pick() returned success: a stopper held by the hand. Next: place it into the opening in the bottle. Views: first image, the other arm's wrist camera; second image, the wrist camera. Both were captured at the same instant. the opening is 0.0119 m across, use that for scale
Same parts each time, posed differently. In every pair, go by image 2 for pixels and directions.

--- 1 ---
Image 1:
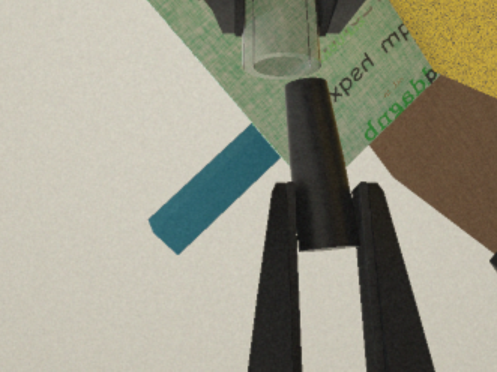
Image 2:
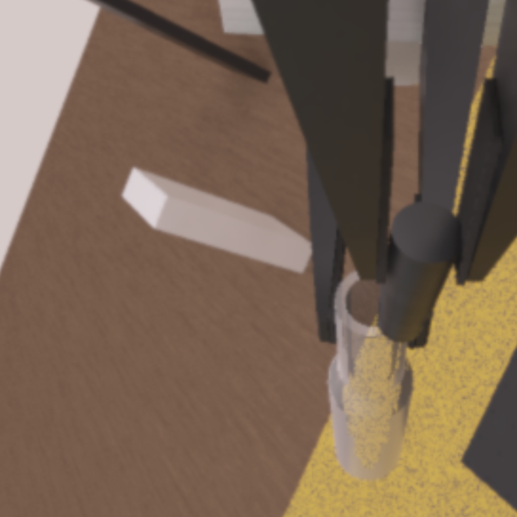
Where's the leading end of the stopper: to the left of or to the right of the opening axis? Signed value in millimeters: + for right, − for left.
5.5
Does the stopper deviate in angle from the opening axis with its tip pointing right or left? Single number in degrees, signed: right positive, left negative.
-5.1
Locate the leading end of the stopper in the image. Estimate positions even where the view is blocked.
(399, 321)
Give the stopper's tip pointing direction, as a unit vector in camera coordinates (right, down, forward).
[-0.09, 0.51, 0.86]

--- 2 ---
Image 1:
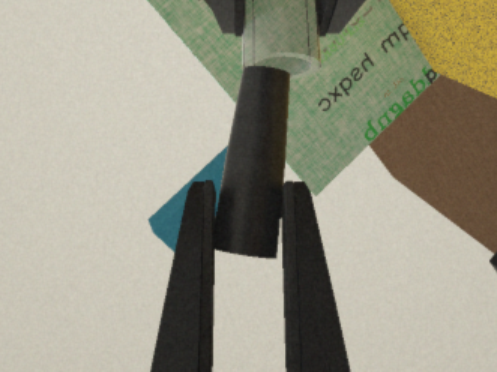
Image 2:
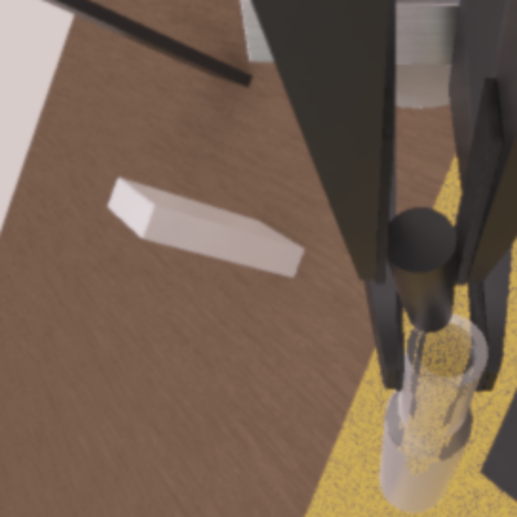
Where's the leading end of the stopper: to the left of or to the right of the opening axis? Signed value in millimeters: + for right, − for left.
-5.0
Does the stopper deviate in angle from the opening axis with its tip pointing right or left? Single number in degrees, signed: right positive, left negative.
6.3
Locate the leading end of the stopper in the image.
(429, 311)
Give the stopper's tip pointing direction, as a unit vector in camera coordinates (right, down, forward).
[0.13, 0.41, 0.90]

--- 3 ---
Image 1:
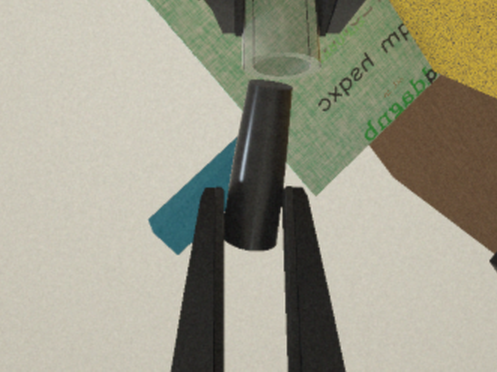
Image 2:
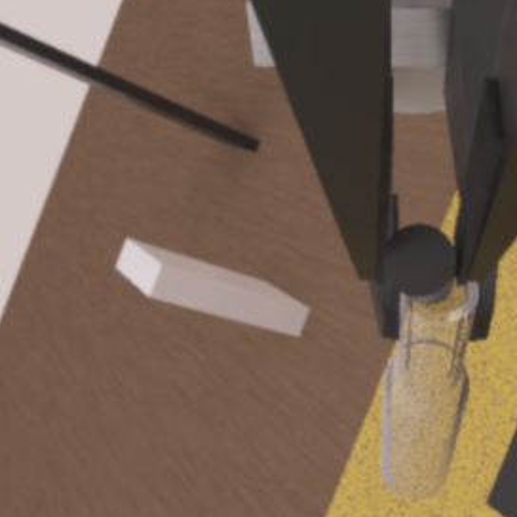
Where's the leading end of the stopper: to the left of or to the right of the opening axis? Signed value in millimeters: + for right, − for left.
-2.3
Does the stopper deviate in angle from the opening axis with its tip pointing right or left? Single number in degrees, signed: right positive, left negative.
3.4
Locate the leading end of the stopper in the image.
(430, 282)
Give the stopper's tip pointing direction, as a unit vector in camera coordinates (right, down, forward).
[0.14, 0.13, 0.98]

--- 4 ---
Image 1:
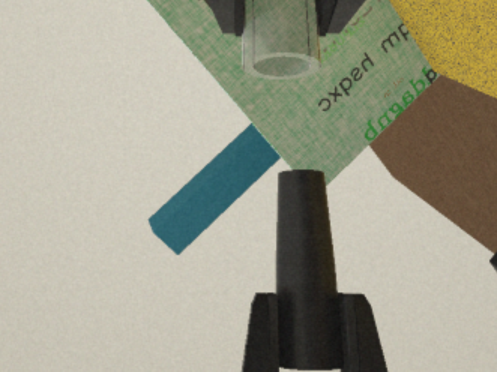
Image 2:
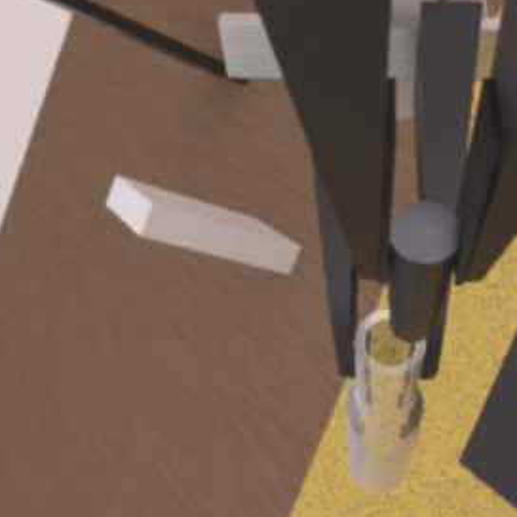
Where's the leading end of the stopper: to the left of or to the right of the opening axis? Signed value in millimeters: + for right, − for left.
4.1
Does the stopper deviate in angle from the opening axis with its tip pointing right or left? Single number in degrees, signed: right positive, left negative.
0.1
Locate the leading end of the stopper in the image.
(412, 321)
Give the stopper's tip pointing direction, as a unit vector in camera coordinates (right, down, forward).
[-0.01, 0.51, 0.86]

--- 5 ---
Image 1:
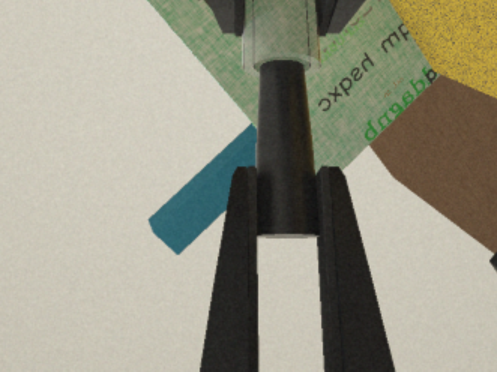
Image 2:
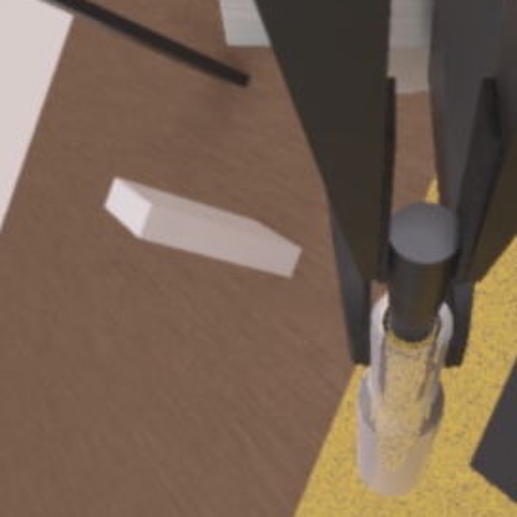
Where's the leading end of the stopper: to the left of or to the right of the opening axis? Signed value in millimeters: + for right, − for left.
0.0
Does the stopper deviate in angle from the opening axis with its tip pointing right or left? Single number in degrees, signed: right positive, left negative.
0.0
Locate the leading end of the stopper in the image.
(412, 321)
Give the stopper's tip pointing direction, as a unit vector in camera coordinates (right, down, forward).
[-0.01, 0.51, 0.86]

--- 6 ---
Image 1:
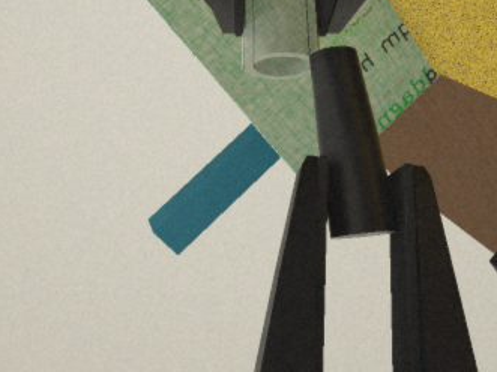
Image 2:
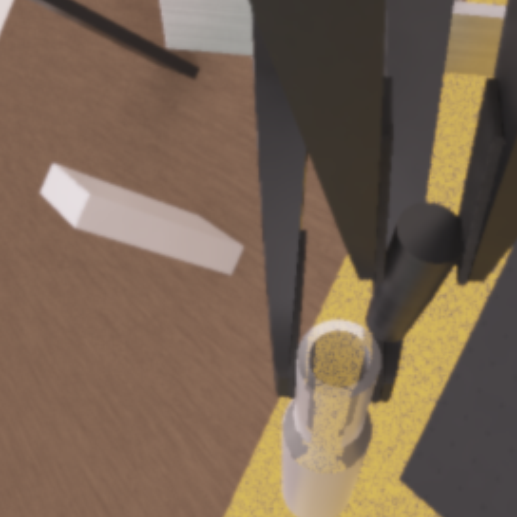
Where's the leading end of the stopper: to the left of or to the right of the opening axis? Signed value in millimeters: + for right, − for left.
7.6
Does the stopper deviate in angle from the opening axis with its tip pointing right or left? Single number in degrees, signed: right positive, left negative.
-5.2
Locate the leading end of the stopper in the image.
(387, 320)
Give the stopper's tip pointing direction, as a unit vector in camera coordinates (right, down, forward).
[-0.19, 0.50, 0.85]
